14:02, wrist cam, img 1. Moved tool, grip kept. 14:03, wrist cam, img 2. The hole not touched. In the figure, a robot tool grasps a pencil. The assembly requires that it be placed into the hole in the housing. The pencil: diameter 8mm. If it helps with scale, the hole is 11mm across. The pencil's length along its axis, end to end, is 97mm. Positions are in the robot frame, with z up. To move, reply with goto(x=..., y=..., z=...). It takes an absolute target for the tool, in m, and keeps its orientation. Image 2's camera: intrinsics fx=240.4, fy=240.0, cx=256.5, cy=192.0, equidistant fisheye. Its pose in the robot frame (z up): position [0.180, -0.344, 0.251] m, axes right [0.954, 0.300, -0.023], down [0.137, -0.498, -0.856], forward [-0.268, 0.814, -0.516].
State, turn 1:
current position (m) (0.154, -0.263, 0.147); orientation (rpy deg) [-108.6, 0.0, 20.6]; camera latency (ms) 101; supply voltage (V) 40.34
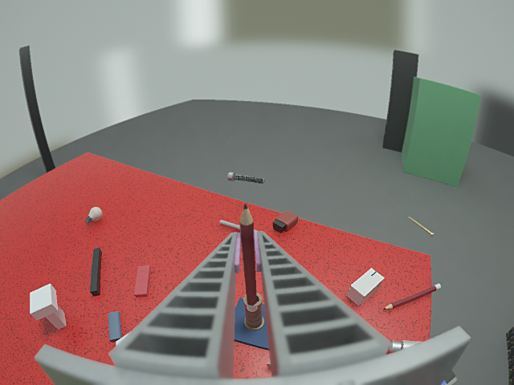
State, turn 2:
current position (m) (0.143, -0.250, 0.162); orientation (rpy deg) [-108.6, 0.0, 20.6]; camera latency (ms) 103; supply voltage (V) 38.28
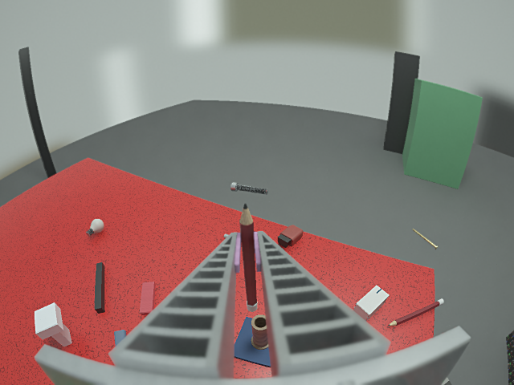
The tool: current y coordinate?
-0.250 m
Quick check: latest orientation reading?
[-108.6, 0.0, 20.6]
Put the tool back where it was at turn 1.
goto(x=0.154, y=-0.263, z=0.147)
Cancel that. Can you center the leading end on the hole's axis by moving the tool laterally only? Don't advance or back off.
goto(x=0.146, y=-0.241, z=0.162)
